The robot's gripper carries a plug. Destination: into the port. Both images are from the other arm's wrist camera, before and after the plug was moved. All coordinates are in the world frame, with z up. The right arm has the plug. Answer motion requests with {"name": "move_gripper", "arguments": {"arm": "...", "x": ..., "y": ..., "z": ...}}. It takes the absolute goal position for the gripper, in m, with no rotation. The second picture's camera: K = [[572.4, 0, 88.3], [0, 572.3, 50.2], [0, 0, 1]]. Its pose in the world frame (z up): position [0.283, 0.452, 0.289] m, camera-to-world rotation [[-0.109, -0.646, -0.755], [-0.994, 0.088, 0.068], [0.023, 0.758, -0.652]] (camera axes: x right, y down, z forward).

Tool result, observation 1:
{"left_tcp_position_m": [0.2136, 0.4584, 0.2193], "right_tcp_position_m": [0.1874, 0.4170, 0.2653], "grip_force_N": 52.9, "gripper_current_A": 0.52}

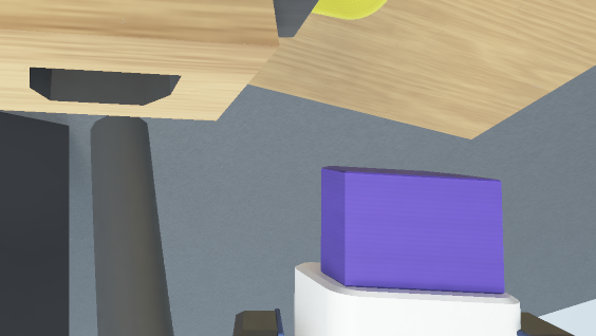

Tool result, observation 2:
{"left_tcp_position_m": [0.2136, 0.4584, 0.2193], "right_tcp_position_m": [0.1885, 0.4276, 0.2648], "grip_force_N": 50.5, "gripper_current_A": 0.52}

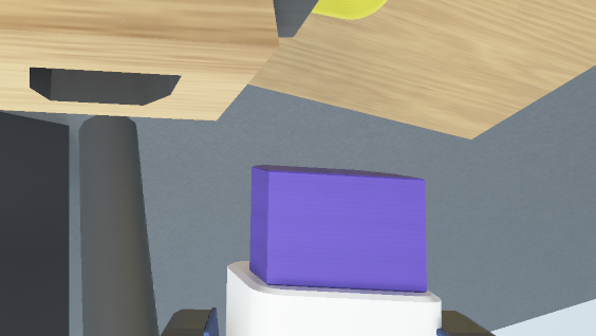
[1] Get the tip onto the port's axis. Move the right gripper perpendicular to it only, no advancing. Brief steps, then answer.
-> Now at [0.1885, 0.4276, 0.2648]
Move by [0.0053, 0.0342, -0.0011]
x: 0.1885 + 0.0053 = 0.1938
y: 0.4276 + 0.0342 = 0.4618
z: 0.2648 - 0.0011 = 0.2637
Answer: {"name": "move_gripper", "arguments": {"arm": "right", "x": 0.1938, "y": 0.4618, "z": 0.2637}}
